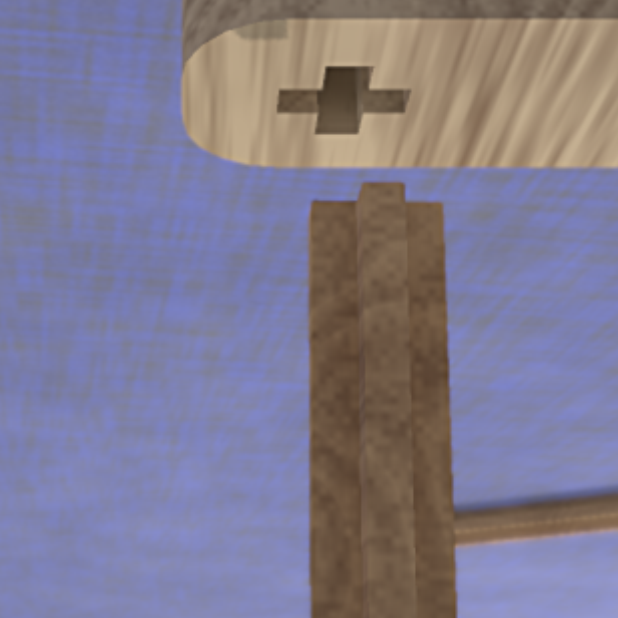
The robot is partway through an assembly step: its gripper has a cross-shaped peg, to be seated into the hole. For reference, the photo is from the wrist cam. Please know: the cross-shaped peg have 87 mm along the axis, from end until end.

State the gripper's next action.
Tilt the cross-shaped peg's rear end 2.1 degrees closer to the camera, pivoting on its tip. Move the cross-shaped peg 2.1 mm left and 1.8 mm farther from the camera. Then slide it straight in.

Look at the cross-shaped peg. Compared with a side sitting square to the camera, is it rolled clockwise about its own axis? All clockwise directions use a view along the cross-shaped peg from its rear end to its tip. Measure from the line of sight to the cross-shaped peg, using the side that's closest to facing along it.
yes

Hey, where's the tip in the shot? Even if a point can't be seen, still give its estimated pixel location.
[374, 208]

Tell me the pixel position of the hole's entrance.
[342, 101]

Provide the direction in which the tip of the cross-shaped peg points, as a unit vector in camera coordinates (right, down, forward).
[0.02, -0.96, 0.26]

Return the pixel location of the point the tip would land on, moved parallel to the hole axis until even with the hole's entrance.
[369, 87]
